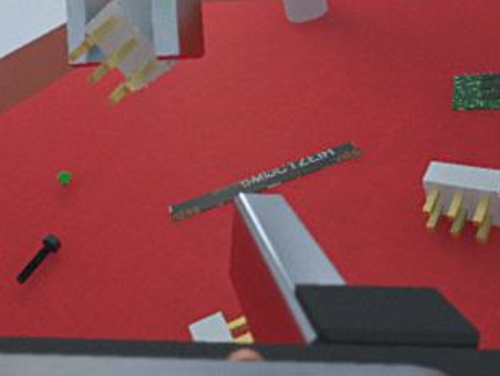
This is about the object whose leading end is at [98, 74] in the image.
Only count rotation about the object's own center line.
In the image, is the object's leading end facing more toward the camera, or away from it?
toward
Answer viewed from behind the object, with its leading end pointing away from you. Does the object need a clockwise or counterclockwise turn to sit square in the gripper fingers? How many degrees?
25° counterclockwise
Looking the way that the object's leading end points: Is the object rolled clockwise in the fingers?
yes
